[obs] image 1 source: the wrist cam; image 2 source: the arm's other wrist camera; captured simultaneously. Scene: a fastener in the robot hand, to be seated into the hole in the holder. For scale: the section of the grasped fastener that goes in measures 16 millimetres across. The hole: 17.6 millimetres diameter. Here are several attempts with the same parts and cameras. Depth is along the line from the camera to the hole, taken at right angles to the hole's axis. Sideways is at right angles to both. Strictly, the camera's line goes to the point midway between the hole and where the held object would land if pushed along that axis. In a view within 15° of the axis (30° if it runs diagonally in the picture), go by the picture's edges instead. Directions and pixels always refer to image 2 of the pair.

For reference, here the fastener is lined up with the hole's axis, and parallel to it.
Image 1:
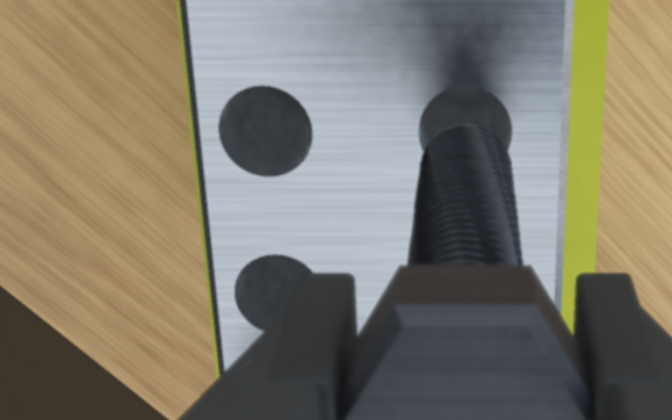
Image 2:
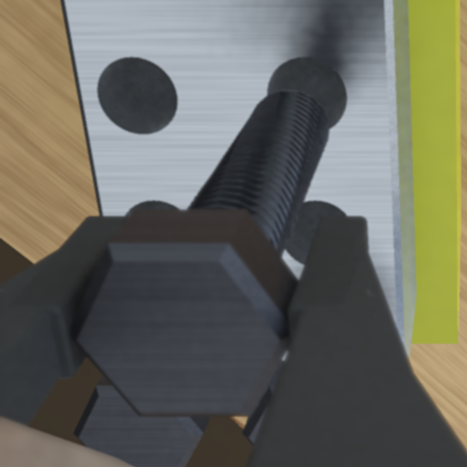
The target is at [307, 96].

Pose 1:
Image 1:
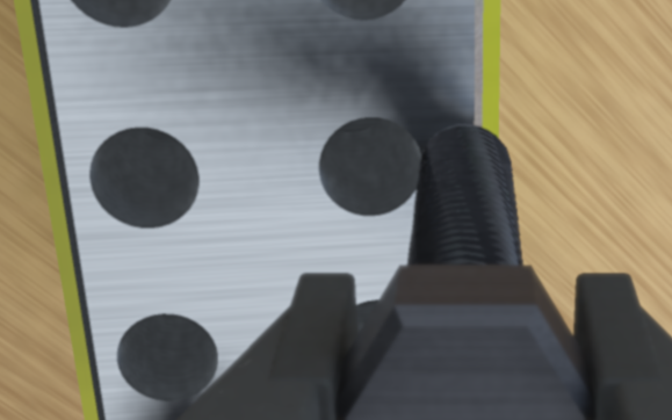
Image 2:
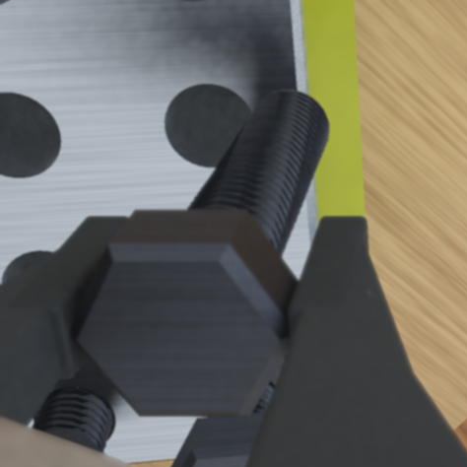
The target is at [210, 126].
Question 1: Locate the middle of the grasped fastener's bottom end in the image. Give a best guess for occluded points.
[291, 126]
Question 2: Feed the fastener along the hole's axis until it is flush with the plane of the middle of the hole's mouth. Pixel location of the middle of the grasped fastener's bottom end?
[291, 124]

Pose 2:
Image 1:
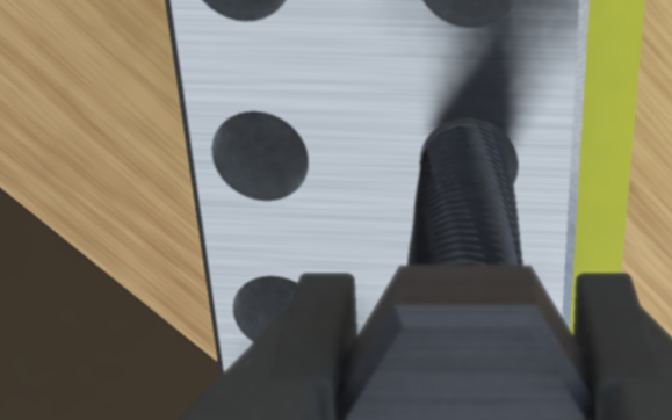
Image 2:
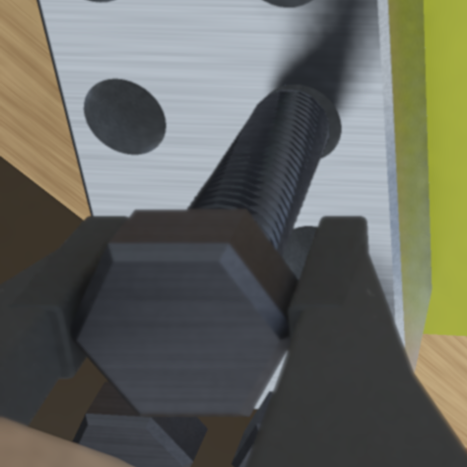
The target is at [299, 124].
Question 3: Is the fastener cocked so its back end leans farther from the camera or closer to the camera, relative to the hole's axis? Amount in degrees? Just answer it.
closer, 9 degrees
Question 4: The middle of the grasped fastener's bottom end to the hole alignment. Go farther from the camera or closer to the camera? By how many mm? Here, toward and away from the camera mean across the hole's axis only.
farther, 2.0 mm
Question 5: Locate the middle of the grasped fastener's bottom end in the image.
[291, 126]
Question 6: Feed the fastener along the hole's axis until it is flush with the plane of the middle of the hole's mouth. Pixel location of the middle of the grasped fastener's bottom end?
[298, 113]

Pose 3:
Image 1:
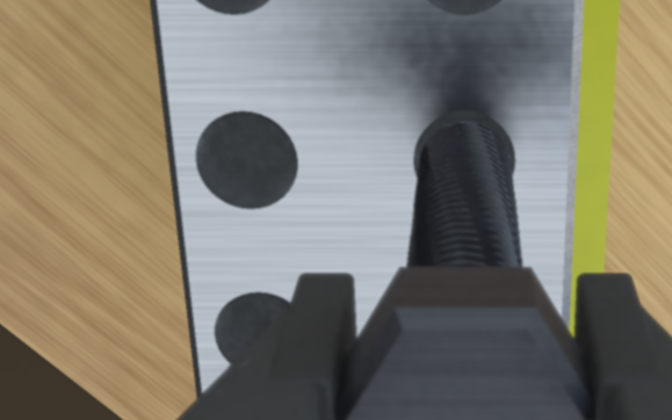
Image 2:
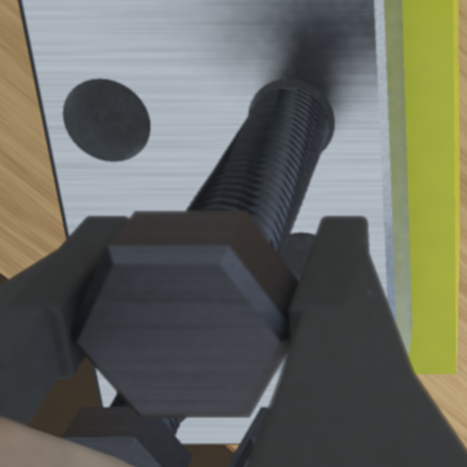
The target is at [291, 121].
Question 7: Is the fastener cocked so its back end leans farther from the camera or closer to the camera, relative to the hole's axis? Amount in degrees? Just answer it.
0 degrees
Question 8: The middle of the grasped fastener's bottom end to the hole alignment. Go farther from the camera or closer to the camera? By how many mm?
0.0 mm
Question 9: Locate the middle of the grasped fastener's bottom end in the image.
[290, 123]
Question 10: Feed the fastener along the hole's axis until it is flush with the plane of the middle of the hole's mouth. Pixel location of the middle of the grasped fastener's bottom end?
[291, 121]
